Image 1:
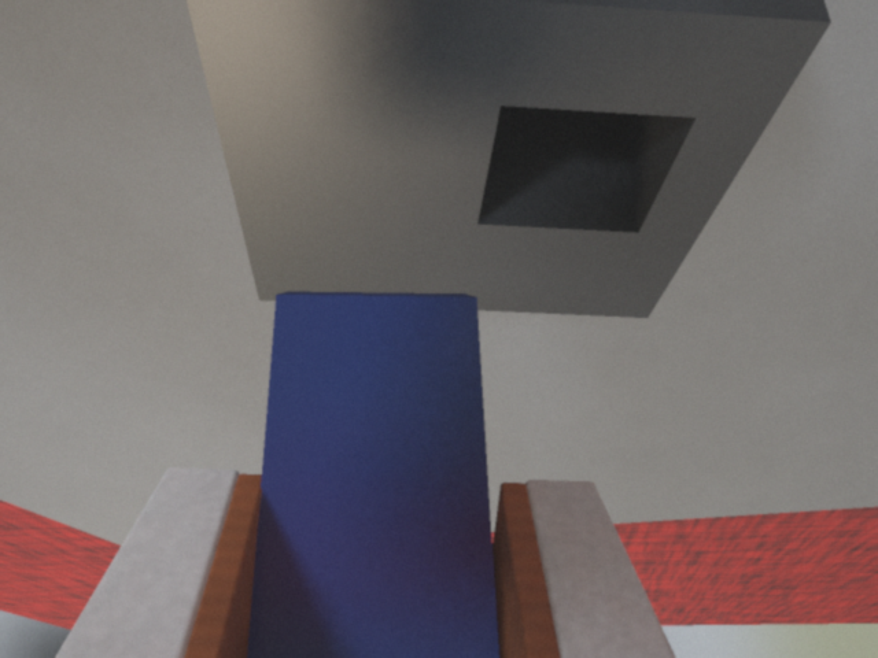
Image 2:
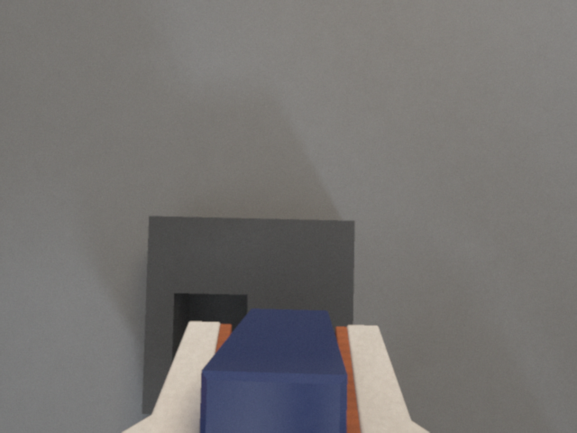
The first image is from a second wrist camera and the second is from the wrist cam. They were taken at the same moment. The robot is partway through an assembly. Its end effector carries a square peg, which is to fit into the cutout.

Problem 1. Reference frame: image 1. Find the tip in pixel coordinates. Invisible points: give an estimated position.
x=377, y=334
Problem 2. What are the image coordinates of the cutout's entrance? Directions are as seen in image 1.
x=576, y=175
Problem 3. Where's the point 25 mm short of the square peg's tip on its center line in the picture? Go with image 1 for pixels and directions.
x=374, y=613
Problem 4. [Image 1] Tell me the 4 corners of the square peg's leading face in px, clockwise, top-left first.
x=288, y=291, x=465, y=293, x=450, y=369, x=301, y=369
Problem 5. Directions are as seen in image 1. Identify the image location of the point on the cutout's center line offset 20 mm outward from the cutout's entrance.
x=592, y=340
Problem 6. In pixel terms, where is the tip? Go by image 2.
x=288, y=347
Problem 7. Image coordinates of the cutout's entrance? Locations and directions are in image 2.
x=209, y=330
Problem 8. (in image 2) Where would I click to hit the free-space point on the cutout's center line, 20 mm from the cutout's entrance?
x=196, y=346
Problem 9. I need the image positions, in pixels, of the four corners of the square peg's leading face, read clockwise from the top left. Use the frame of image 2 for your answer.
x=255, y=311, x=323, y=313, x=322, y=382, x=253, y=380
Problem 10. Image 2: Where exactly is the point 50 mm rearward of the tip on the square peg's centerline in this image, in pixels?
x=275, y=426
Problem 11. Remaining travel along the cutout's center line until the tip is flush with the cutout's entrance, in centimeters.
2.02 cm
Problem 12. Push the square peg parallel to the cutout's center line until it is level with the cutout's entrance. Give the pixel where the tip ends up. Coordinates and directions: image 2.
x=288, y=331
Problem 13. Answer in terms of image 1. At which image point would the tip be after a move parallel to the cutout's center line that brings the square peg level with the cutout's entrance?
x=386, y=166
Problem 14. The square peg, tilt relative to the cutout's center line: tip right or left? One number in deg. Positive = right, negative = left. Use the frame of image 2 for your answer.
2.3
